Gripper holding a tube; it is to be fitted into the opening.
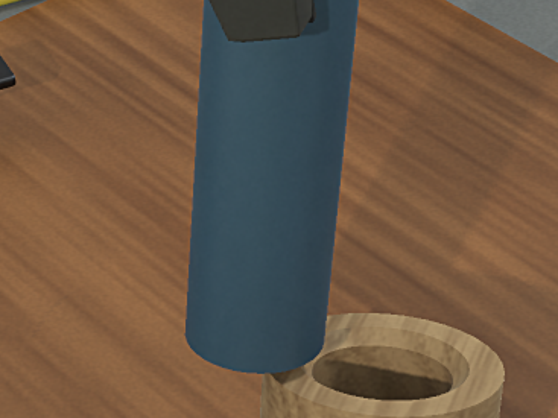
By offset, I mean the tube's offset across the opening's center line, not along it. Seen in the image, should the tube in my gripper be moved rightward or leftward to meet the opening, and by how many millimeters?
Rightward, 16.3 mm
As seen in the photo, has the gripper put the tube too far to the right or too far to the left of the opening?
It has put it too far to the left.
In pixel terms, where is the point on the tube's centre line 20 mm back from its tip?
(265, 194)
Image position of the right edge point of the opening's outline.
(454, 367)
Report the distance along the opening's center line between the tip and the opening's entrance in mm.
2.7 mm
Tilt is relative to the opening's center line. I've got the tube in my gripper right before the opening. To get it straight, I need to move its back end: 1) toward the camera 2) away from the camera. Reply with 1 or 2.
2
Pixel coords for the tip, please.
(254, 335)
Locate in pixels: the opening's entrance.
(383, 362)
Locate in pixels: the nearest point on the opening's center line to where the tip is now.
(385, 342)
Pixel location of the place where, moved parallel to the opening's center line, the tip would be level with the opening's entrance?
(253, 355)
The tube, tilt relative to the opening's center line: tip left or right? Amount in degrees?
1 degree left
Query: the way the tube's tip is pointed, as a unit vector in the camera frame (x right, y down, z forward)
[-0.01, 0.81, 0.58]
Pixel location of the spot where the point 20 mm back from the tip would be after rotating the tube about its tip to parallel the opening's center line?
(263, 185)
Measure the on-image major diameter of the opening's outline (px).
142
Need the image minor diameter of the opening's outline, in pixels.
60
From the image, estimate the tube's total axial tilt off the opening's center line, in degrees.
7
